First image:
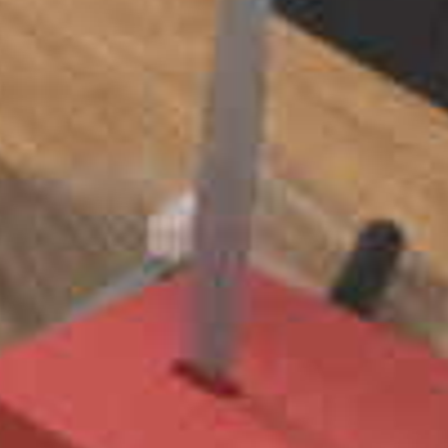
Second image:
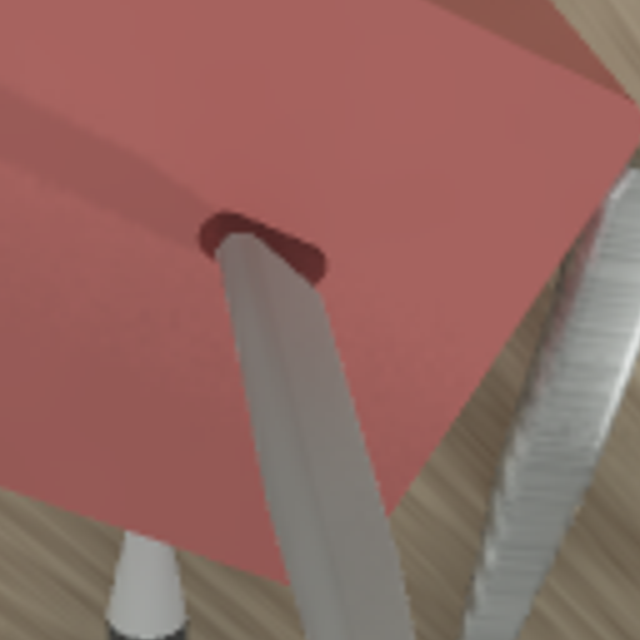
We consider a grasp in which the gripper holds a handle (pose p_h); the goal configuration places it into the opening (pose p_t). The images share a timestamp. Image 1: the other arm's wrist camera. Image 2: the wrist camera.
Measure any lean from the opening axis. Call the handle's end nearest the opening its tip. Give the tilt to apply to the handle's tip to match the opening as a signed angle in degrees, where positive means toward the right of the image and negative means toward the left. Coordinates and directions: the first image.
+2°
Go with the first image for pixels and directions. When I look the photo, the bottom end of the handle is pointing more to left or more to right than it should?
left
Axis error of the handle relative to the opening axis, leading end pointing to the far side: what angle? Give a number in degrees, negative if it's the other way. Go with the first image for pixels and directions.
+2
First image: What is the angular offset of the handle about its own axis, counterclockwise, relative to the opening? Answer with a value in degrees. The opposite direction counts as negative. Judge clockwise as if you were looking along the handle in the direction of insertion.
-17
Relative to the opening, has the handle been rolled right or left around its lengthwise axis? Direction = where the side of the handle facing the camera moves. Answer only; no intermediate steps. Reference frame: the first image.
left
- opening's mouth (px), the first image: (204, 379)
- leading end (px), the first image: (205, 366)
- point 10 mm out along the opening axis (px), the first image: (207, 332)
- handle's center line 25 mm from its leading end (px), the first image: (218, 247)
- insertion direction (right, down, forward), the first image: [-0.02, 0.90, 0.43]
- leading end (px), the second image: (267, 263)
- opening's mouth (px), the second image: (263, 252)
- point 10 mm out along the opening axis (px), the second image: (277, 294)
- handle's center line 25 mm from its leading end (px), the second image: (294, 372)
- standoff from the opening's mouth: 0.27 cm
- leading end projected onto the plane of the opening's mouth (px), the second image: (263, 252)
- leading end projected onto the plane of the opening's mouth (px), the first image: (204, 379)
